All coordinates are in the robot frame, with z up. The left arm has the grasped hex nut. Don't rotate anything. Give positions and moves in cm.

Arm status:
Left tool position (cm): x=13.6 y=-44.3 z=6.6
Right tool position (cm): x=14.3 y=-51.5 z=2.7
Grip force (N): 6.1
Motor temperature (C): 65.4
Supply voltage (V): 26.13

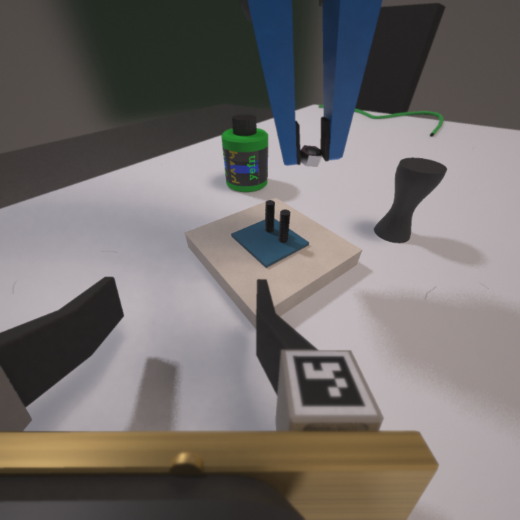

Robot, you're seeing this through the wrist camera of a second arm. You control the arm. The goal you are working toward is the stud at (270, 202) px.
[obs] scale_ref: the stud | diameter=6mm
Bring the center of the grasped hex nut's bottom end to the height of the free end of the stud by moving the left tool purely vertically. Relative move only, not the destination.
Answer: x=0.0 y=0.0 z=-2.9
